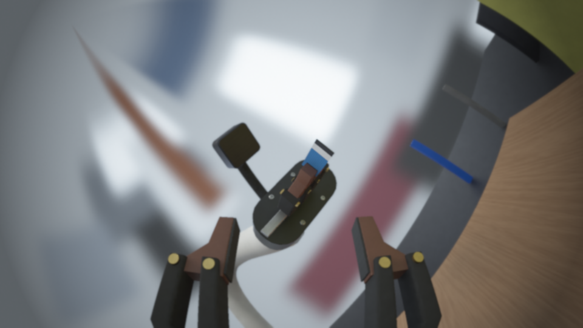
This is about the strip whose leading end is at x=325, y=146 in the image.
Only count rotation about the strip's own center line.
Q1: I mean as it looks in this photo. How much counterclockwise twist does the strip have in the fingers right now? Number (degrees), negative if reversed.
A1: 0.6
